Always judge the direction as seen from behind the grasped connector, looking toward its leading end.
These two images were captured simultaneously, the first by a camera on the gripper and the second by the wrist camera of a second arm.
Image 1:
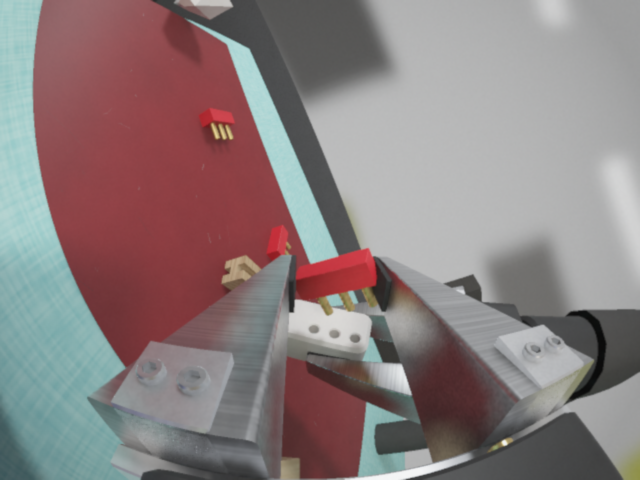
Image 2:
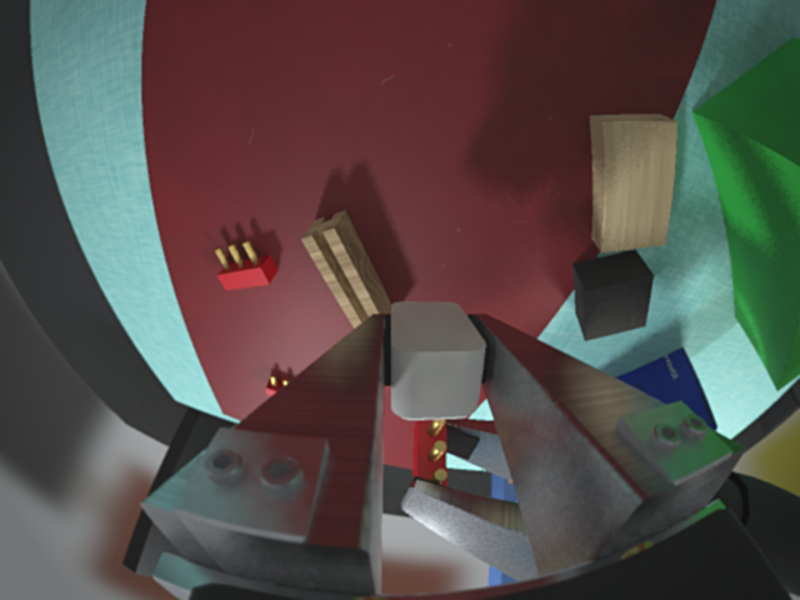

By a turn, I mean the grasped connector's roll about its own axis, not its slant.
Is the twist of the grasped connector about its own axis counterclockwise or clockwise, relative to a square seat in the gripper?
clockwise
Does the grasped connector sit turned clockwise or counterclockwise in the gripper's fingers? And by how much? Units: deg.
19 degrees clockwise
